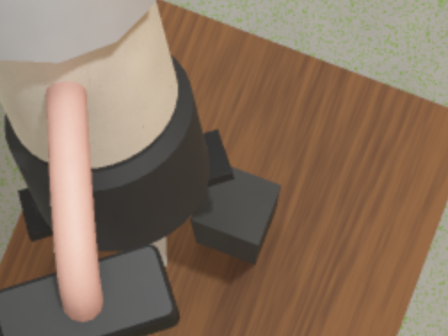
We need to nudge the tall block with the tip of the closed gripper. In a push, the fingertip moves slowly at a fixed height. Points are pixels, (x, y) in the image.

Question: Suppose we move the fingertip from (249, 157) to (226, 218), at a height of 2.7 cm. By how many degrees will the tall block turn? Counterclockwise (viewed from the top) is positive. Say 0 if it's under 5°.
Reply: 36
